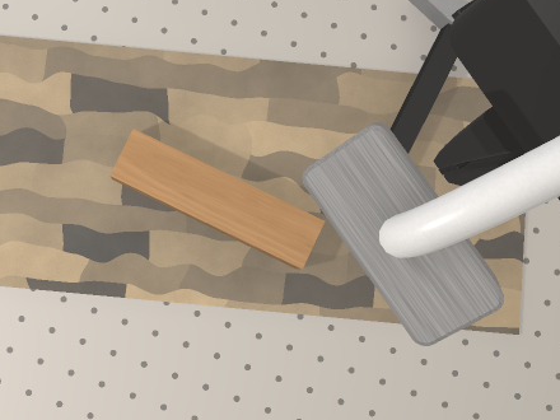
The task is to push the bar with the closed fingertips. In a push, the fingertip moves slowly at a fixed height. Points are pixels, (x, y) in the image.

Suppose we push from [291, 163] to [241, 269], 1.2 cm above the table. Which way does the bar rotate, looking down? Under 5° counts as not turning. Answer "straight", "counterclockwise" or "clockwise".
clockwise
